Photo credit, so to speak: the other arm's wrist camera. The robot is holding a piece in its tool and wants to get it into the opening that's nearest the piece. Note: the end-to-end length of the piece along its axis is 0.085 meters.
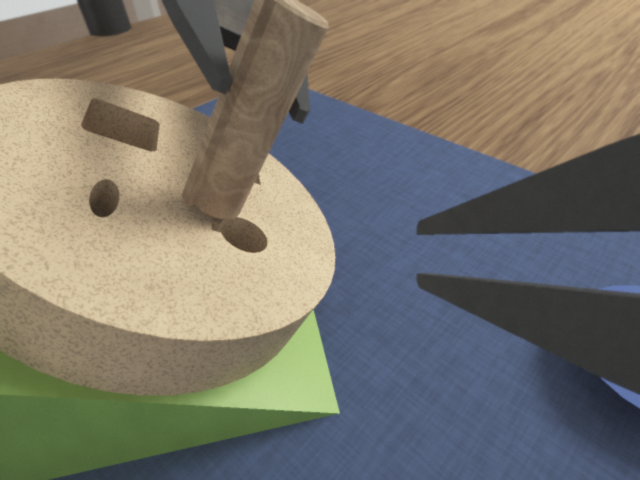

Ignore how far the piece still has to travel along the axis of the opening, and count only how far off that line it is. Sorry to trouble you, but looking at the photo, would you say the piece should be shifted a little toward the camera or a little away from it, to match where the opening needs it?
toward
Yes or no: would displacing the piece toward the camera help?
Yes
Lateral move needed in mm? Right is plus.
16.9 mm
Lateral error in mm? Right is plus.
-16.9 mm
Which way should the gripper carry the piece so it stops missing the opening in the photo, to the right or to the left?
It should carry it to the right.
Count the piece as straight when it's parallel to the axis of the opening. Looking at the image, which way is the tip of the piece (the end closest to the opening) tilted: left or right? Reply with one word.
right
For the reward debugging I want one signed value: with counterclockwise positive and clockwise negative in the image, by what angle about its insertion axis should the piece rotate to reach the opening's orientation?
-18°
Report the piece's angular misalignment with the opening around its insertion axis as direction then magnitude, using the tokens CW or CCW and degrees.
CCW 18
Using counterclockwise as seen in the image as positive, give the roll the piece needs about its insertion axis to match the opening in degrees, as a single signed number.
-18
